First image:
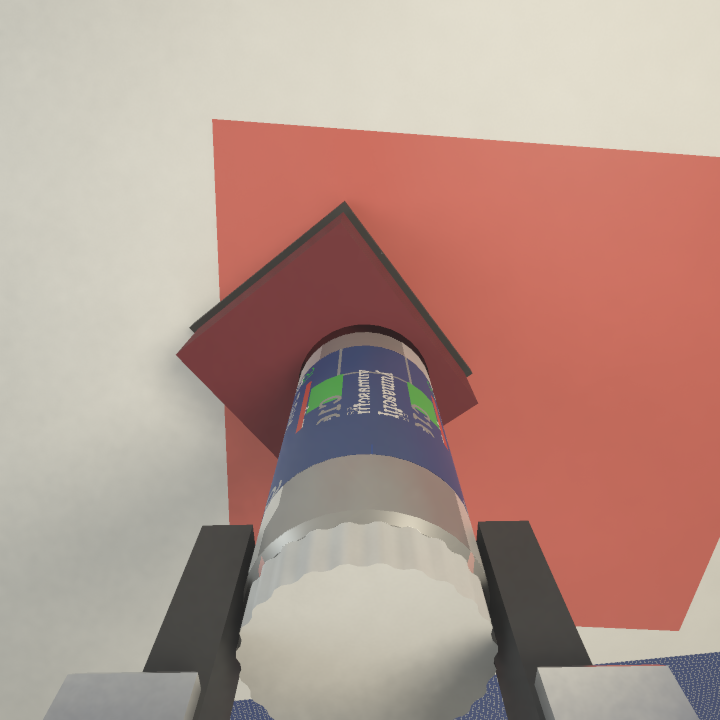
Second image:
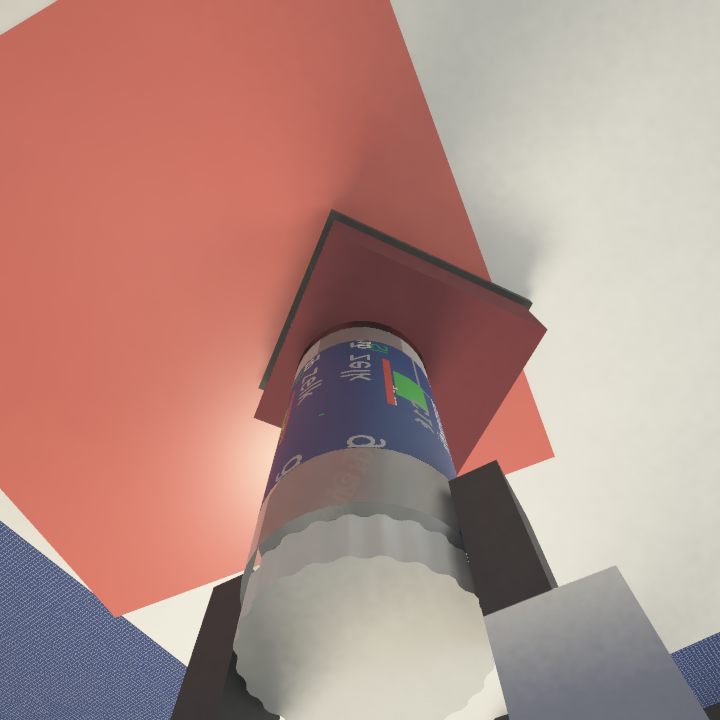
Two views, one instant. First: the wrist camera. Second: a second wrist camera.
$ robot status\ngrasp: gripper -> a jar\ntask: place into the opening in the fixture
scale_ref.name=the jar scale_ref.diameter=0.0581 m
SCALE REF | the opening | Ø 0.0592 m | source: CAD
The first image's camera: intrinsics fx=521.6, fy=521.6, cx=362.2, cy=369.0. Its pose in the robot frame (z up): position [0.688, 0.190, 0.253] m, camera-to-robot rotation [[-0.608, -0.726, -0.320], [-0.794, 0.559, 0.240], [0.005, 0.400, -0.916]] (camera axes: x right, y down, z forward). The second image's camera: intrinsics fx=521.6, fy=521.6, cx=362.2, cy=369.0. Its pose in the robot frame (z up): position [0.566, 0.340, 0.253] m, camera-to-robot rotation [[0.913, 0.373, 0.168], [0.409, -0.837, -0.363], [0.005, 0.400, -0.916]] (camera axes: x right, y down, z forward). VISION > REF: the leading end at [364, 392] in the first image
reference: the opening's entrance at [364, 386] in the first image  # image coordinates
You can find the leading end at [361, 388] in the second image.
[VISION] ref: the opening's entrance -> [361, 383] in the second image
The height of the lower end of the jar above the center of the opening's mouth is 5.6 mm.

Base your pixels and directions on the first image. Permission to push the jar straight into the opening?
Yes. It's lined up and straight, so guide it straight in.
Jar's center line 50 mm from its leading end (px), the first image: [365, 455]
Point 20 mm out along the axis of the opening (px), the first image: [364, 407]
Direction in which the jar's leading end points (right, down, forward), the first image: [0.00, -0.40, 0.92]
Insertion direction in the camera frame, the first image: [-0.01, -0.40, 0.92]
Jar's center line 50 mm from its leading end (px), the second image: [362, 450]
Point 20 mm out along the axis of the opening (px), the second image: [361, 404]
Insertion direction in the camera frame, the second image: [-0.01, -0.40, 0.92]
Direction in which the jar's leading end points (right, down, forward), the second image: [-0.01, -0.40, 0.92]
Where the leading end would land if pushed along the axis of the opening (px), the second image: [361, 383]
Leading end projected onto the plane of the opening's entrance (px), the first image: [364, 387]
